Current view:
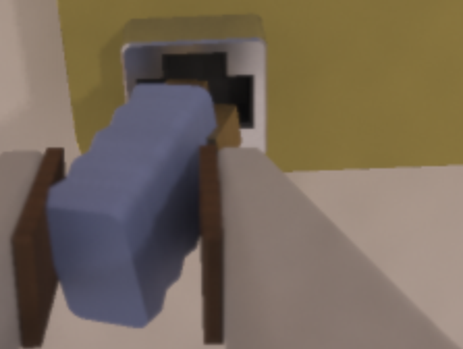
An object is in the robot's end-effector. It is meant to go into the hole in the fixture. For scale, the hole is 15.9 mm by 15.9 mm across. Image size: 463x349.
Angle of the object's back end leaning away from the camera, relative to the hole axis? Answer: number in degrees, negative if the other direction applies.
1

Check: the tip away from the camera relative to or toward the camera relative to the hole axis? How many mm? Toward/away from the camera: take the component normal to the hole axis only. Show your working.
Tip at [196, 119], hole at [196, 104]
Gap along the axis ≈ 2.7 mm
Pushed straight in, it lands at [196, 109]
Its miss has a component of 5.1 px away from the camera
Scale that way ≈ 5.69 px/mm
Offset = 5.1 / 5.69 = 0.9 mm
Final answer: 0.9 mm away

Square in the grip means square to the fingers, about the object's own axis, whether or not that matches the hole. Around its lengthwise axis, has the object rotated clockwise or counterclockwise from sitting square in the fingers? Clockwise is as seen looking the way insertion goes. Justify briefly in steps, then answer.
Across its tip, its midline runs from [155, 116] to [238, 121]
Square in the fingers, that would run from [155, 110] to [239, 128]
So it's rolled about 10° counterclockwise
Final answer: Counterclockwise

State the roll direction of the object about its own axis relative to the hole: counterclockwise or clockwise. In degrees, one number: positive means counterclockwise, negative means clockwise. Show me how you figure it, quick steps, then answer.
Across its tip, its midline runs from [155, 116] to [238, 121]
Matched to the hole, that would run from [155, 111] to [239, 126]
So it's rolled about 8° counterclockwise
Final answer: 8

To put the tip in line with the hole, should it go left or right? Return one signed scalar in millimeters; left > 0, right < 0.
-0.1

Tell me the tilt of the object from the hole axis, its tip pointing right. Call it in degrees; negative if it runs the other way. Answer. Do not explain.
22

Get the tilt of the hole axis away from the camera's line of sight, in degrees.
32

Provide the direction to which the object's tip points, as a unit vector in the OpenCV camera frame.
[0.36, -0.50, 0.79]

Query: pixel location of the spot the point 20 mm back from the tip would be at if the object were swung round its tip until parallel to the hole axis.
[198, 204]
